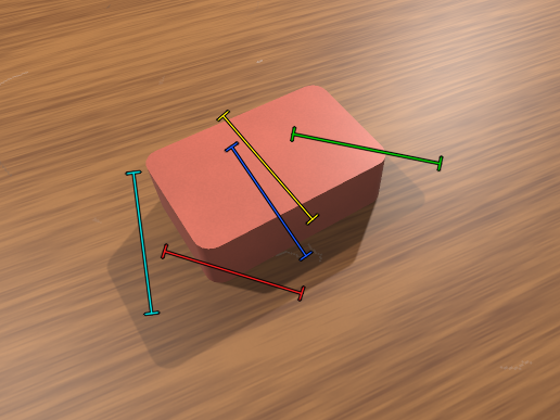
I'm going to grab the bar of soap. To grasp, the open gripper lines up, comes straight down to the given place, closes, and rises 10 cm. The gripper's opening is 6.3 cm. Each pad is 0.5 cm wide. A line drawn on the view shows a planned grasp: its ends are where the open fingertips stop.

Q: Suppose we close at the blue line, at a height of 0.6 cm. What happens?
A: It's held firmly, and lifts cleanly.
